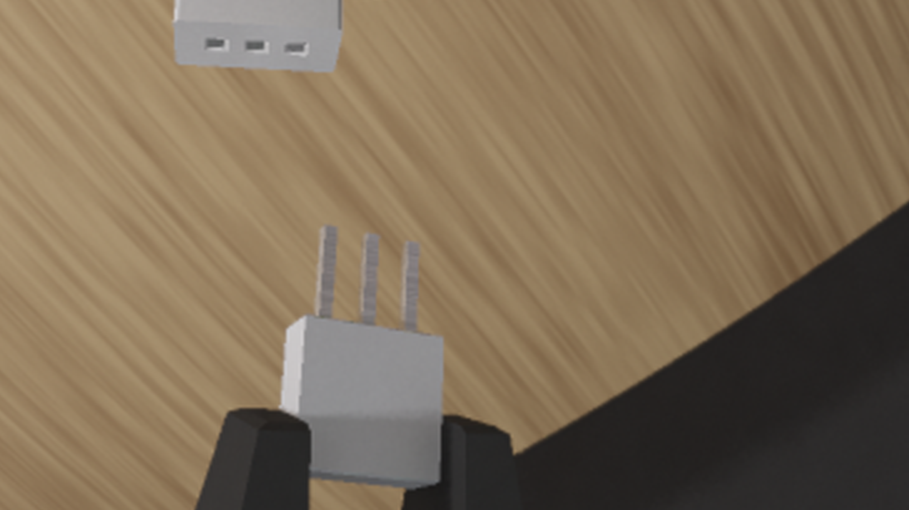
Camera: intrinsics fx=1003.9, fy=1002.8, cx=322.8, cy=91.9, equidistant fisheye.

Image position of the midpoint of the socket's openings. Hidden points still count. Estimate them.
(256, 47)
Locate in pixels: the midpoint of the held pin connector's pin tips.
(370, 236)
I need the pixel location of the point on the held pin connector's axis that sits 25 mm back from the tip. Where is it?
(359, 451)
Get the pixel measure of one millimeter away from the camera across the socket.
4.1
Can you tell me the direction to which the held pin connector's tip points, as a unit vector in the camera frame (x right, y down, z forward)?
[0.07, -0.87, 0.50]
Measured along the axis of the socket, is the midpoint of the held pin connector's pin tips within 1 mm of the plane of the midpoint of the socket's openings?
No
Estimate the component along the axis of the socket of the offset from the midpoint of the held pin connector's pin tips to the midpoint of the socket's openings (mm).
25.8 mm
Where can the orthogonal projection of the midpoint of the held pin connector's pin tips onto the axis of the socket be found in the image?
(248, 237)
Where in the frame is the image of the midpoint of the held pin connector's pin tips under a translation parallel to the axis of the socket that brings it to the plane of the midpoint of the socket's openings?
(367, 44)
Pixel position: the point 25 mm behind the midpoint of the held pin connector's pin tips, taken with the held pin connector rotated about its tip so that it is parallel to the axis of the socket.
(373, 452)
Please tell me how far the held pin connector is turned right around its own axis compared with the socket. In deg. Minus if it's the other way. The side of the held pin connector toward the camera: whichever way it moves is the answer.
+15
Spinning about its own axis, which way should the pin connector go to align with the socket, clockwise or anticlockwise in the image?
It should go anticlockwise.
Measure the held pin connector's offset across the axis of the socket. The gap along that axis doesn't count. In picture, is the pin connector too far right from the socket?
Yes
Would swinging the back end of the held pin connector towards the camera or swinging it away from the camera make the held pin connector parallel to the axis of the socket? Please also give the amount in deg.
Away, 1°
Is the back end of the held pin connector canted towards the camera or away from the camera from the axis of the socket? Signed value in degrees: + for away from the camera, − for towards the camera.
-1
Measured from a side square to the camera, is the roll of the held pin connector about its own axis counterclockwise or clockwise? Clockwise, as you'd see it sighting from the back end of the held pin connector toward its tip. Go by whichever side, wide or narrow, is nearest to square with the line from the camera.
Clockwise
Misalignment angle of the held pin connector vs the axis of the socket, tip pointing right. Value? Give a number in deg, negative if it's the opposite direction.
+3
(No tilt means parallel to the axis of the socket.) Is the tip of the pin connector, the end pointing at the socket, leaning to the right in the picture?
Yes
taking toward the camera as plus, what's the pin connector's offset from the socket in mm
+1.1 mm
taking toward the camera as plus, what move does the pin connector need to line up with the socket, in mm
-1.1 mm
